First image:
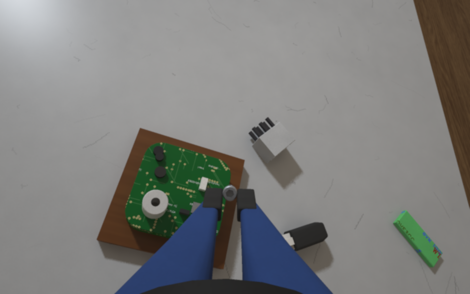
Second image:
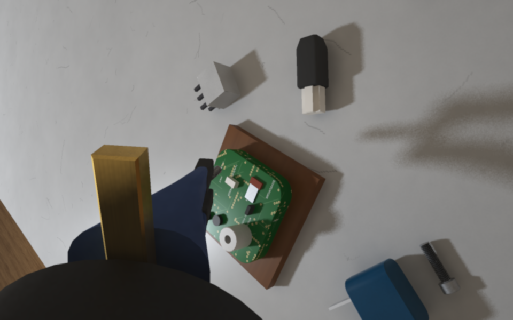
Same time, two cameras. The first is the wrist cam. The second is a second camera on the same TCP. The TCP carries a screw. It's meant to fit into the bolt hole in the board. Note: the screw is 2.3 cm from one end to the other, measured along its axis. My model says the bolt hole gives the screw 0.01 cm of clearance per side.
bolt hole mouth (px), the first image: (155, 202)
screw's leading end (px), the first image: (230, 188)
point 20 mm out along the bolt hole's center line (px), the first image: (157, 193)
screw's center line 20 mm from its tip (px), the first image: (229, 192)
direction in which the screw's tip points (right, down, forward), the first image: [-0.01, 0.03, 1.00]
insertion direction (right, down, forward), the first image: [-0.29, 0.38, 0.88]
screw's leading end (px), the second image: (218, 169)
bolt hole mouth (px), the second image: (227, 239)
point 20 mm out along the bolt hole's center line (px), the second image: (202, 246)
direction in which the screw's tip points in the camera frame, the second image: [0.34, -0.34, 0.88]
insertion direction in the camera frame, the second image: [0.62, 0.01, 0.78]
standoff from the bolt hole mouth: 12.0 mm
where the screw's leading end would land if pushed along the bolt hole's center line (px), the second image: (232, 169)
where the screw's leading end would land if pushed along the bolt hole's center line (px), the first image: (224, 193)
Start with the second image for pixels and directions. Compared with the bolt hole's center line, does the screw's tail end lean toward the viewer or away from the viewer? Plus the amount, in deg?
Unclear from this view: probably between 31 deg toward and 2 deg toward. I'd look again from closer, or from another side.
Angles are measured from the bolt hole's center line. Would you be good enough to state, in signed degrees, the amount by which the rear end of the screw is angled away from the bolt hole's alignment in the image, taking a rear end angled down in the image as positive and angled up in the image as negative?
+23°
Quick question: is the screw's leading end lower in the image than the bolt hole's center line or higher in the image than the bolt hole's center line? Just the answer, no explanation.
higher
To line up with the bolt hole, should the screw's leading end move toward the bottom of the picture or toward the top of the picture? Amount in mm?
down, 40.8 mm
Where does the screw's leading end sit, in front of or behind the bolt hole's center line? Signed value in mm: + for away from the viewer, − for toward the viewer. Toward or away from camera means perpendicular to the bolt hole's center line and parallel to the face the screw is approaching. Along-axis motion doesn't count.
-11.6
